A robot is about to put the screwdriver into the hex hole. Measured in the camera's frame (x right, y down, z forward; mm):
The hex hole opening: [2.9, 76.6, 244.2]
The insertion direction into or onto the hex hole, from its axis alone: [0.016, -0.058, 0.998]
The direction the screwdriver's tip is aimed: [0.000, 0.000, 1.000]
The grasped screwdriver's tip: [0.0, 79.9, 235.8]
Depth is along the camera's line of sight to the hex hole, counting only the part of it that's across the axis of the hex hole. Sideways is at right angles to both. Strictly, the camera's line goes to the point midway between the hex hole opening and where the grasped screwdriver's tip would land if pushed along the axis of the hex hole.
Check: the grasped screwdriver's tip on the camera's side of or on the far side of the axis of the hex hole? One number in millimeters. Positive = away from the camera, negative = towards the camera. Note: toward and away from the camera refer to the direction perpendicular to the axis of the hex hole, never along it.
+3

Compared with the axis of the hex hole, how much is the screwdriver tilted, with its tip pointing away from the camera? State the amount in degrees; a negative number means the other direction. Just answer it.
+3

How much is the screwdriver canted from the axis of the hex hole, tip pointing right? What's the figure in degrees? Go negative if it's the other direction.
-1

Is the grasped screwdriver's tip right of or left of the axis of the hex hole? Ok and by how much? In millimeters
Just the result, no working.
Left, 3 mm
